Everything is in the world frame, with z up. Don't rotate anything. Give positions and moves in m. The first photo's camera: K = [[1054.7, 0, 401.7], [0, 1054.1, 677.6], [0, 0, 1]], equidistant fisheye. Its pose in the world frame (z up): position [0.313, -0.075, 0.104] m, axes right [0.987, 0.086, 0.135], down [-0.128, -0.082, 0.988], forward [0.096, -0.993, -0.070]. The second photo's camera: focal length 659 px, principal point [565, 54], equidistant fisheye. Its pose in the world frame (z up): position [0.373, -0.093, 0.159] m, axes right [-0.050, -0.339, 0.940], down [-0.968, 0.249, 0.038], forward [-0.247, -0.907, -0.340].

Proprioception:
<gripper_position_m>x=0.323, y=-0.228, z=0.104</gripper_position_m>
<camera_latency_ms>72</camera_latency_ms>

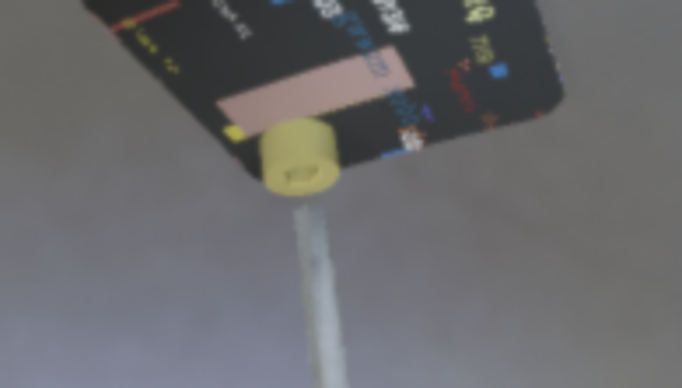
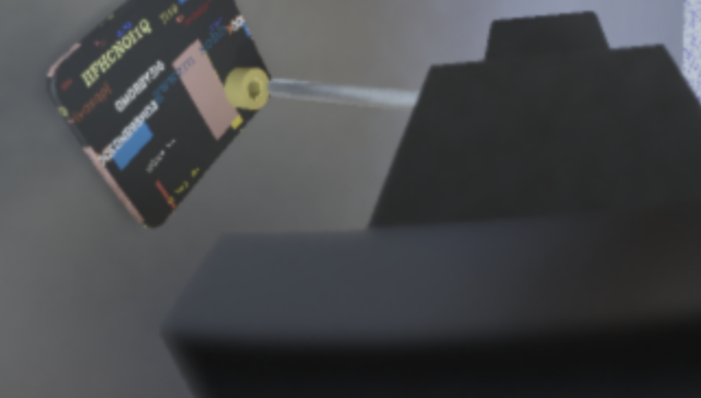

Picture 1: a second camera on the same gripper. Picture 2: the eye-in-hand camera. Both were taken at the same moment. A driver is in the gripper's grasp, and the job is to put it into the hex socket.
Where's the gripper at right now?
x=0.323, y=-0.228, z=0.104
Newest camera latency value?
72 ms
